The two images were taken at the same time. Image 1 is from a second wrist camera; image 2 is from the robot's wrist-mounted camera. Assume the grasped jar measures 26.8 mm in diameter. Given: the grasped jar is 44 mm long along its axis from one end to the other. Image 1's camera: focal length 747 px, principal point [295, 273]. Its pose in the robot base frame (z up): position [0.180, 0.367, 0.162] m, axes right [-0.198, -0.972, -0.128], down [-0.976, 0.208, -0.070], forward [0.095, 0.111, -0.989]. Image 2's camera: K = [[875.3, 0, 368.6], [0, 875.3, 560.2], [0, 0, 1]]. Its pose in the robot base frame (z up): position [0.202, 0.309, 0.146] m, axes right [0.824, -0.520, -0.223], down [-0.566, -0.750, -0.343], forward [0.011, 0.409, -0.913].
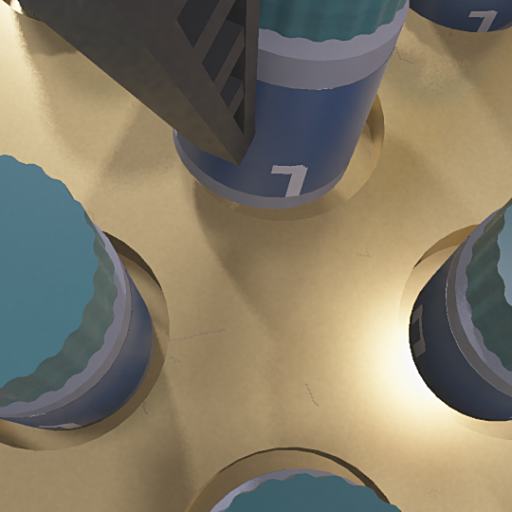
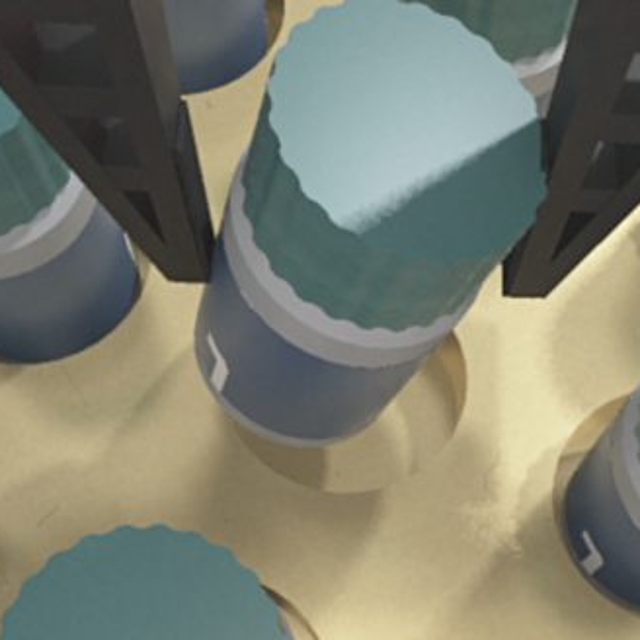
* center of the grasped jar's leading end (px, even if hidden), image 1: [261, 143]
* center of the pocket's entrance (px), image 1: [280, 122]
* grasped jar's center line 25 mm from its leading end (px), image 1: [291, 11]
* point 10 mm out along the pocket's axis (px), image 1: [283, 90]
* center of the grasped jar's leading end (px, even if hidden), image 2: [295, 355]
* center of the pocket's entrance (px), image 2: [345, 376]
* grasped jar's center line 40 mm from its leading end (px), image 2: [399, 158]
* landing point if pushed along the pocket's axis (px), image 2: [296, 371]
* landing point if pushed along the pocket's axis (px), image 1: [260, 155]
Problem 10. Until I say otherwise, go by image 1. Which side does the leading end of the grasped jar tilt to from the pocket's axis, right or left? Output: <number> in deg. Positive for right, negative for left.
-6
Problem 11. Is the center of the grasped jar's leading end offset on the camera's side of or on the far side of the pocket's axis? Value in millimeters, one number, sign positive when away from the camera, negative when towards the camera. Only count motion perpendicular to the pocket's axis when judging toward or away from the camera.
-6.1
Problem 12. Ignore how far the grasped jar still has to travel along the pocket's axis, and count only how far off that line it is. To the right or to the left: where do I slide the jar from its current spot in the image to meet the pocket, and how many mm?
To the right, 2.8 mm
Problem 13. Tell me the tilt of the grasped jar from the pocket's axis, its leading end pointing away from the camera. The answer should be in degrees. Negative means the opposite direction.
-15
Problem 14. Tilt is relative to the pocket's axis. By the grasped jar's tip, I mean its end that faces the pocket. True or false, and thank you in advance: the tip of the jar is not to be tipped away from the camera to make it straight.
False
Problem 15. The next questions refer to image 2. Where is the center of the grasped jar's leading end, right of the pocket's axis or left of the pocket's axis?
left
